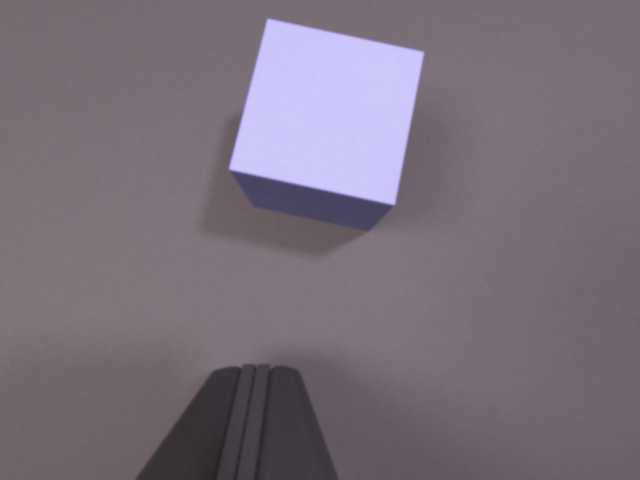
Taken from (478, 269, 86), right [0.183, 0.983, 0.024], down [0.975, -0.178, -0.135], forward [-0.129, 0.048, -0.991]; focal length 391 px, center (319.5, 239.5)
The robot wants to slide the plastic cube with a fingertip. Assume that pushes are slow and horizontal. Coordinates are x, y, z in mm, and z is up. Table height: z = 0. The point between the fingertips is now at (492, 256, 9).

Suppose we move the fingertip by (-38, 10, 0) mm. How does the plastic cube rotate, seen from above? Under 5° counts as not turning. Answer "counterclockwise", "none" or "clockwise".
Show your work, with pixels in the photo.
The push goes from (257, 381) to (278, 181).
In the photo, it goes mostly up.
The center of mass is at (326, 140). Projected to the push's height, it's at (325, 149).
The push's line passes left of the center of mass.
Pushing up, left of the center of mass, turns it clockwise.
Answer: clockwise
